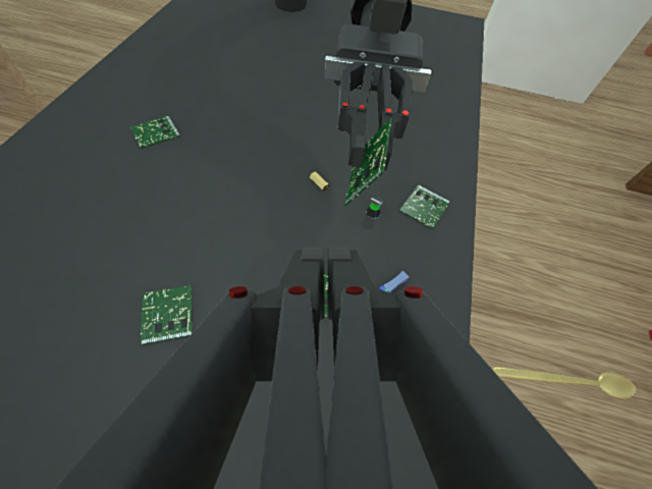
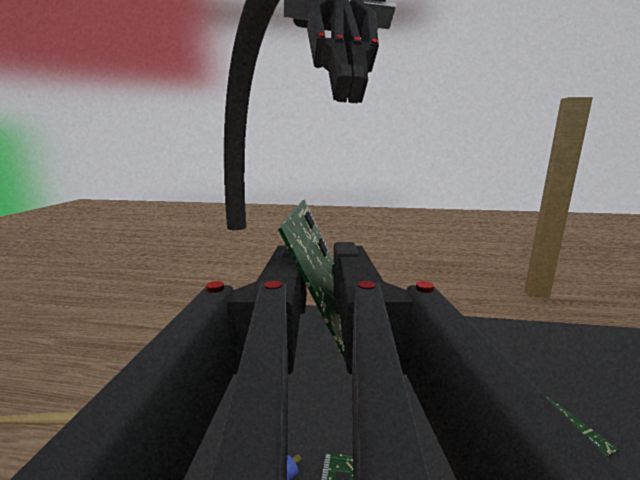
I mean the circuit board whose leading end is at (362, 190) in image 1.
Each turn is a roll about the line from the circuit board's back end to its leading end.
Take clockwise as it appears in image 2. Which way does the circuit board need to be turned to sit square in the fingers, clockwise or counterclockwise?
clockwise

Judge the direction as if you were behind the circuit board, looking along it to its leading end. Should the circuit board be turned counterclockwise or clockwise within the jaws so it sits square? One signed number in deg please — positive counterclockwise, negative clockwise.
-25

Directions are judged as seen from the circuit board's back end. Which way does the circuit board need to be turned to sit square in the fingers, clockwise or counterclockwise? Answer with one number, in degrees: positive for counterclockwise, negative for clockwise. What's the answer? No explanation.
-25
